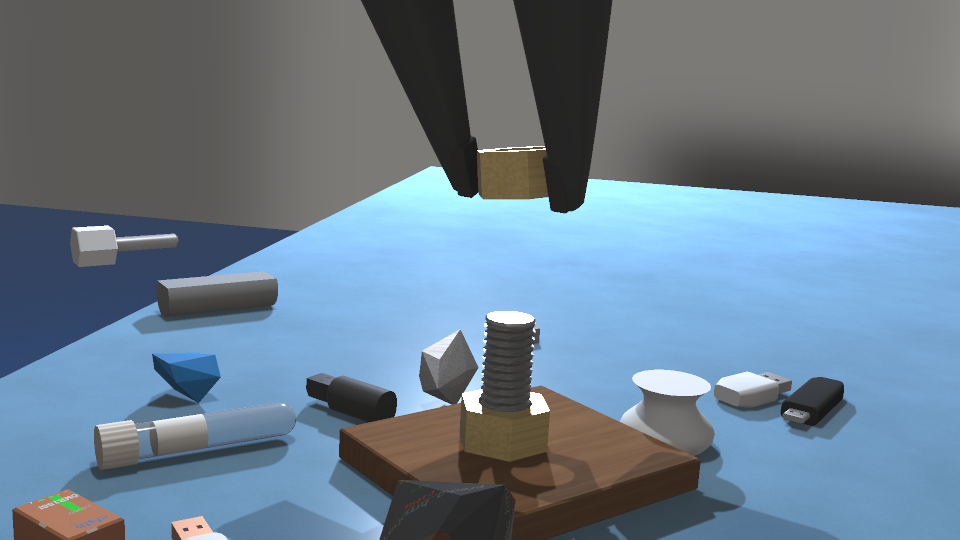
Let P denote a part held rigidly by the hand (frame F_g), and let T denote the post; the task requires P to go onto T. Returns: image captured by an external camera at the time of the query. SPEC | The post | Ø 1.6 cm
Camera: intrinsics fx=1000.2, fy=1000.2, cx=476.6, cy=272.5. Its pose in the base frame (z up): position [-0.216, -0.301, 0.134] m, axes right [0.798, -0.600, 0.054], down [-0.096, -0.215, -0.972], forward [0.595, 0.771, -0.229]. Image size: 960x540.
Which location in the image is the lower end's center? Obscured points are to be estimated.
[523, 195]

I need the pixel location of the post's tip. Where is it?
[510, 317]

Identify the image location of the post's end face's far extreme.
[511, 311]

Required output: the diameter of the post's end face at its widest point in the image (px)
47 px

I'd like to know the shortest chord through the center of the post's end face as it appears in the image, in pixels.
13 px

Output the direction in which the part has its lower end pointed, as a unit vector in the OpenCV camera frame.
[0.05, 0.99, 0.16]

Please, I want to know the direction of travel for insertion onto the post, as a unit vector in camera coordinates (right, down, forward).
[-0.05, 0.97, 0.23]

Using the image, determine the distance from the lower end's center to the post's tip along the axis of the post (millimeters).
38 mm

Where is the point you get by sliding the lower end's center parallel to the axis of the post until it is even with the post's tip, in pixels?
[515, 316]

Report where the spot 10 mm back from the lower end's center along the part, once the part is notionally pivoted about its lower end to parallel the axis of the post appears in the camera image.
[525, 161]

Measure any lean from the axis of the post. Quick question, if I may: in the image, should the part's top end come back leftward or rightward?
It should come back 6° rightward.

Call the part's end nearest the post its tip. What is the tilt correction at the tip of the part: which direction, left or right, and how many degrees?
Left, 6°

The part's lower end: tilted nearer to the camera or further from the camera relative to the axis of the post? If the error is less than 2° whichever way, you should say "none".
nearer

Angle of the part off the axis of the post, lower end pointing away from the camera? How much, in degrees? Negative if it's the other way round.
-3

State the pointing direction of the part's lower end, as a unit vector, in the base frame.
[0.04, -0.12, -0.99]

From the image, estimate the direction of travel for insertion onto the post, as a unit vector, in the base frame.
[0.00, 0.00, -1.00]

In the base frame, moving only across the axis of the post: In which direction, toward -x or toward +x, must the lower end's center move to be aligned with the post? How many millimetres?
-x, 2 mm

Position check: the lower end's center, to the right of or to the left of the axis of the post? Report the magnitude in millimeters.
right, 2 mm

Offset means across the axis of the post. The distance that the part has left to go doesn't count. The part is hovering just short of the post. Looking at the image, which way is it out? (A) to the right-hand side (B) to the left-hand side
A

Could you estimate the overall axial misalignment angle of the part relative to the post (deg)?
7°
